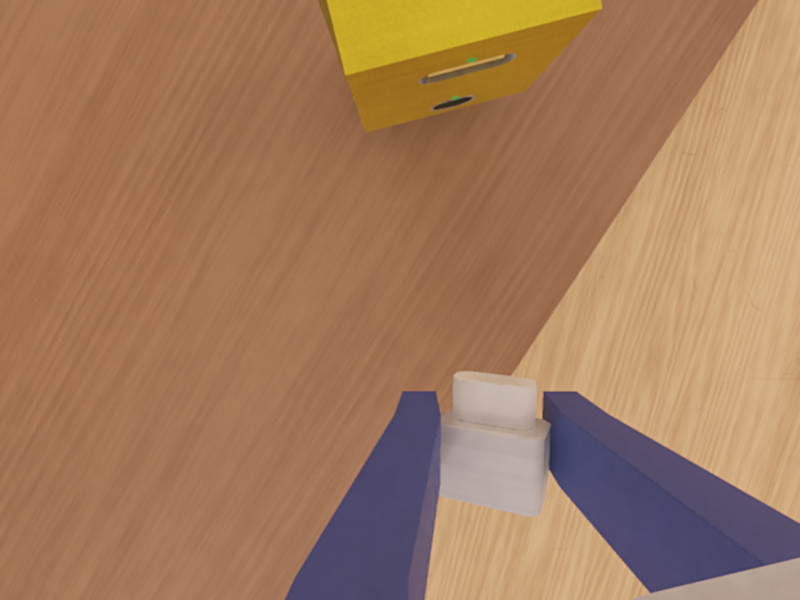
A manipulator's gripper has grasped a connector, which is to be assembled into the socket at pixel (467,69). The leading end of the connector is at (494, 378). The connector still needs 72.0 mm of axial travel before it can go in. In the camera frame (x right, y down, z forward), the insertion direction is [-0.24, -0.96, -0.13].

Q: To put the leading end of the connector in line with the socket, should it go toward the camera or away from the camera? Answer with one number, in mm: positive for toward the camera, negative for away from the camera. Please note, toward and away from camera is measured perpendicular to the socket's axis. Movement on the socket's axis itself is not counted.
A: 7.0
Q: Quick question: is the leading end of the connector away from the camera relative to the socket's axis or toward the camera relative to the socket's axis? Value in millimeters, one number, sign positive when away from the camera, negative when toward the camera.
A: 7.0
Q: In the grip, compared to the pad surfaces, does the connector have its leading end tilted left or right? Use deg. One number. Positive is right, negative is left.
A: 0
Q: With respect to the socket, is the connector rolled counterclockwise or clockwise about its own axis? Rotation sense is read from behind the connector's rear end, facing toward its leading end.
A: Counterclockwise
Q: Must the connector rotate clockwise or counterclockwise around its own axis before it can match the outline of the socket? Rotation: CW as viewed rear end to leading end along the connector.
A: Clockwise
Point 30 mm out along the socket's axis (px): (496, 205)
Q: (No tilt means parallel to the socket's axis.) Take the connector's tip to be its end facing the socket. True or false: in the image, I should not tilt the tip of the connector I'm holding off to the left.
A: False
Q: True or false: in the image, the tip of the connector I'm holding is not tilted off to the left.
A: True
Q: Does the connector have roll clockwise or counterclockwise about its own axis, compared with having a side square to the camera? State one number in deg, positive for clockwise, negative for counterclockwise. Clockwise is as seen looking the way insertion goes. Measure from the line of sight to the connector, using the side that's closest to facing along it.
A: -14
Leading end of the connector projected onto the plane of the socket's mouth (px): (427, 89)
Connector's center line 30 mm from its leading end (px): (491, 489)
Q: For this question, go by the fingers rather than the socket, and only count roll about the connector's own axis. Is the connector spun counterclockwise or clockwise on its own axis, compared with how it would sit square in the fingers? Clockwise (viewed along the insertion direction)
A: Counterclockwise
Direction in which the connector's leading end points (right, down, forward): [0.00, -0.99, -0.15]
